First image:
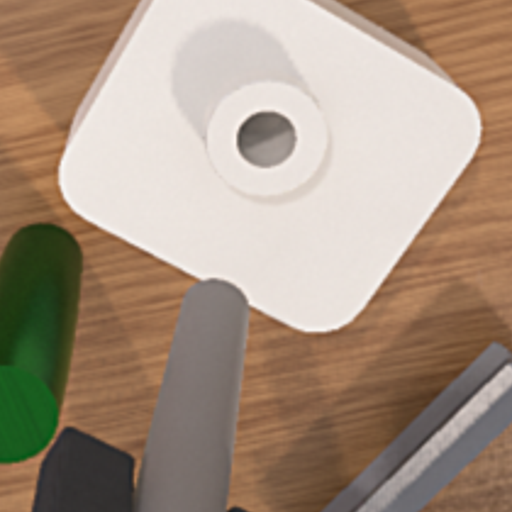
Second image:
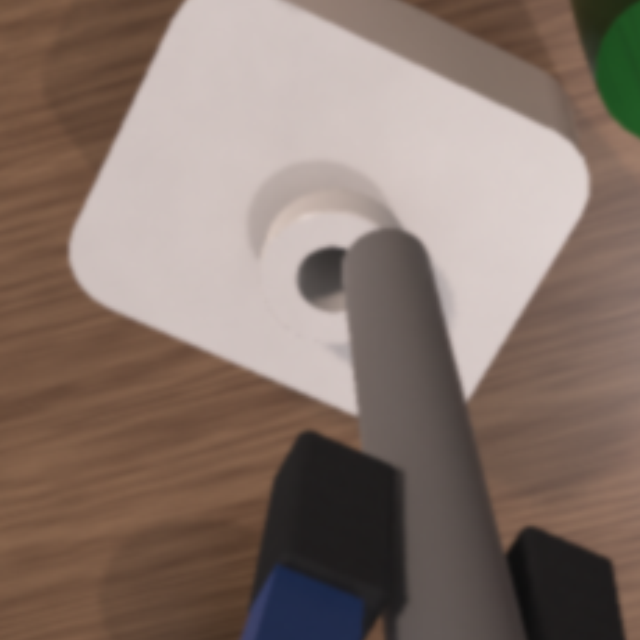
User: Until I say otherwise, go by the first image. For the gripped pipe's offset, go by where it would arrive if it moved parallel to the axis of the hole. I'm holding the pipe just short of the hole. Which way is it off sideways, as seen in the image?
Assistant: Left.

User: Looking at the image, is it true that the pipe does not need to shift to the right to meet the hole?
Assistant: No

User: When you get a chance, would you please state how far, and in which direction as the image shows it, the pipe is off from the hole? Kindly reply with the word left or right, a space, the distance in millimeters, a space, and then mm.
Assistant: left 14.4 mm

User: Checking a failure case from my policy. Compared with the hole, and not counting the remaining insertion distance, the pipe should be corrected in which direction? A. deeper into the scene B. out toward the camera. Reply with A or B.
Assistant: B

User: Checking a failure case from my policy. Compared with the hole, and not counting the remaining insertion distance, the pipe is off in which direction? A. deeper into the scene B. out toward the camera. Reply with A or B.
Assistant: A

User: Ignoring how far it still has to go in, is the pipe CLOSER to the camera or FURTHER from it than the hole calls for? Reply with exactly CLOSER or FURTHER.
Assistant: FURTHER

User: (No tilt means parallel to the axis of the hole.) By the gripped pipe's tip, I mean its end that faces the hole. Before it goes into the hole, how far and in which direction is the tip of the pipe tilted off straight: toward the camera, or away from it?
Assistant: 1.9° away from the camera

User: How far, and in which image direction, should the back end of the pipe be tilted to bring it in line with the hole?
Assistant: 7.5° to the right

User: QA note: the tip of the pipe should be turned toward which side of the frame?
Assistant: Left
